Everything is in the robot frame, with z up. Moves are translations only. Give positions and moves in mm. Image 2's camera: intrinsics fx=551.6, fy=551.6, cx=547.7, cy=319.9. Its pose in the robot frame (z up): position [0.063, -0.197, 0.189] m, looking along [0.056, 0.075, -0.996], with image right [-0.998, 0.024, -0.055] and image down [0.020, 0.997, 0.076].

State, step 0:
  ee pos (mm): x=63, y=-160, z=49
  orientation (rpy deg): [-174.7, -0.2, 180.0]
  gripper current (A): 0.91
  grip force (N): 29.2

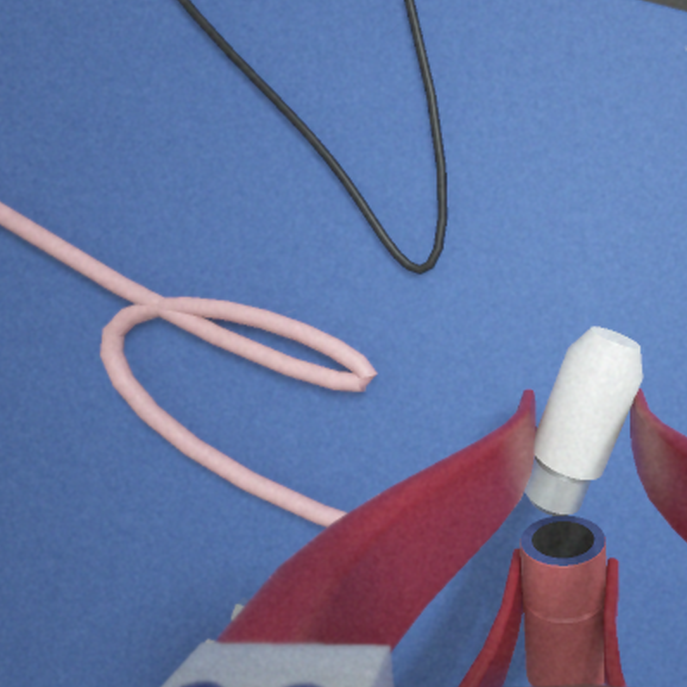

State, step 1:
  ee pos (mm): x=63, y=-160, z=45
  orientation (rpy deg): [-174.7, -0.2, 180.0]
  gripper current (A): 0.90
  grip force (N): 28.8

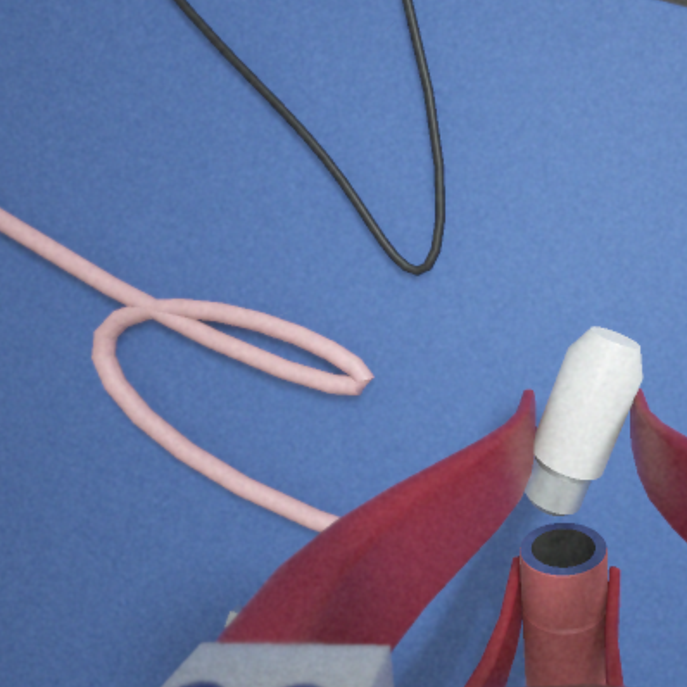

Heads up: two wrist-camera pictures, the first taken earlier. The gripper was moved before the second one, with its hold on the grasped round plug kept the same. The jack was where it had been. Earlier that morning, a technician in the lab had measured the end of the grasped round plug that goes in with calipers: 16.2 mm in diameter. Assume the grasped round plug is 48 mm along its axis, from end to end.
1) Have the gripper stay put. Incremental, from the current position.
x=0, y=0, z=0
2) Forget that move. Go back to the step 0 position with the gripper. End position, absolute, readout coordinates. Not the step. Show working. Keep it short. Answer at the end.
Now at x=63, y=-160, z=45
Move by x=0, y=0, z=4
x: 63 + 0 = 63
y: -160 + 0 = -160
z: 45 + 4 = 49
Final answer: x=63, y=-160, z=49
